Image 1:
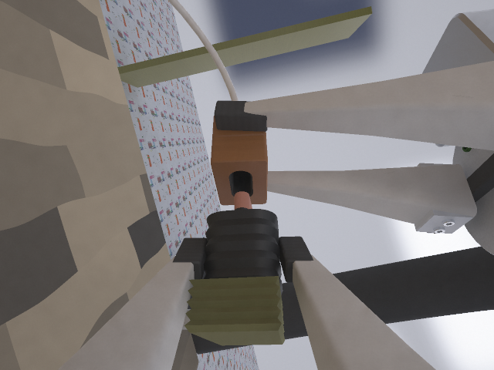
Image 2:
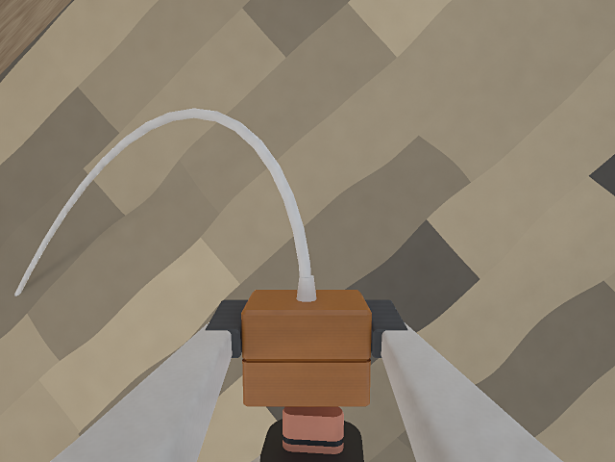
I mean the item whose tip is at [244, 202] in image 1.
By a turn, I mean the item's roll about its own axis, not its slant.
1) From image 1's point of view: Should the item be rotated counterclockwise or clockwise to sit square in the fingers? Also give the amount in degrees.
clockwise, 7.7°
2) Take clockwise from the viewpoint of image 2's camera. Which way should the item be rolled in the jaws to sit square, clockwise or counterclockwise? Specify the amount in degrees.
counterclockwise, 7.7°
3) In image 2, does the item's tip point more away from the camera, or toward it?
toward
